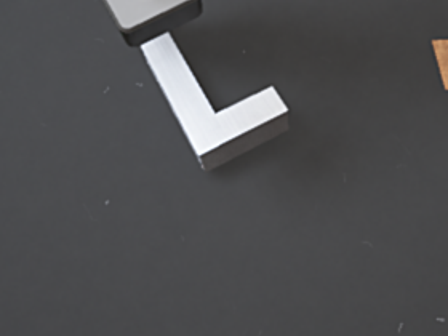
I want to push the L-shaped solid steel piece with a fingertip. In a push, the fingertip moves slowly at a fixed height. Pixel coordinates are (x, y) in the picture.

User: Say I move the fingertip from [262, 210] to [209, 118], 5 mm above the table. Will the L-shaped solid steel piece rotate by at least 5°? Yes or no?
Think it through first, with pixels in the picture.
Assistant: In the picture, it goes mostly up.
The center of mass is at [204, 104]. Projected to the push's height, it's at [205, 110].
The push's line passes through the center of mass.
Pushing up, through the center of mass, slides it with almost no turn.
Answer: No
